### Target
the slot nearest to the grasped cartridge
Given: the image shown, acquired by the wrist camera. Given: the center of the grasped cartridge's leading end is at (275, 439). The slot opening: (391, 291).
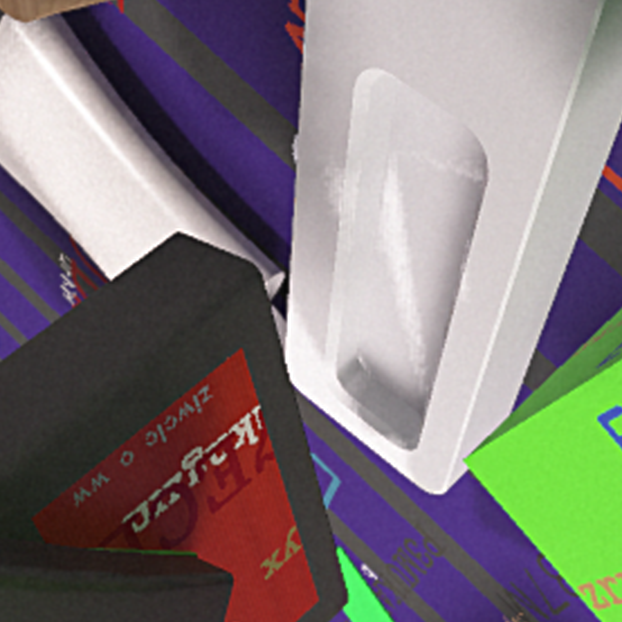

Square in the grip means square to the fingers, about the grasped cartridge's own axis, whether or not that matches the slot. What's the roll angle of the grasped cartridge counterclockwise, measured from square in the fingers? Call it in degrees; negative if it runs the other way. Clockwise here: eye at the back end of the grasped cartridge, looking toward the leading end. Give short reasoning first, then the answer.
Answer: Across its leading end, its midline runs from (239, 420) to (312, 460)
Square in the fingers, that would run from (241, 424) to (311, 455)
So it's rolled about 6° clockwise
So: -6
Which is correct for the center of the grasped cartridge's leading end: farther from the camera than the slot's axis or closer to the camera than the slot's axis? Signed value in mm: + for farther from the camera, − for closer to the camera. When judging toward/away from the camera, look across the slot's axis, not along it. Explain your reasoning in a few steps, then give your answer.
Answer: Leading end at (275, 439), slot at (391, 291)
Gap along the axis ≈ 26.1 mm
Pushed straight in, it lands at (422, 312)
Its miss has a component of 11.6 px closer to the camera
Scale that way ≈ 4.63 px/mm
Offset = 11.6 / 4.63 = 2.5 mm
So: -2.5
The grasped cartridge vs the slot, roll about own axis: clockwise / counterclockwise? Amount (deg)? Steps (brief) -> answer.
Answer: Across its leading end, its midline runs from (239, 420) to (312, 460)
Matched to the slot, that would run from (237, 408) to (314, 471)
So it's rolled about 20° counterclockwise
So: Counterclockwise, 20 degrees
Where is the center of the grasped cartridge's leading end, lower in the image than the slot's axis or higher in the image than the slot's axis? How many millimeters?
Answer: Lower, 4.4 mm
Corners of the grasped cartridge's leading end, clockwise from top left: (177, 229), (260, 265), (351, 601), (285, 560)
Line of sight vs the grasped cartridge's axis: 66 degrees
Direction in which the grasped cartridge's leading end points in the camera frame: [0.69, -0.64, 0.34]
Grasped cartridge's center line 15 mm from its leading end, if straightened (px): (180, 521)
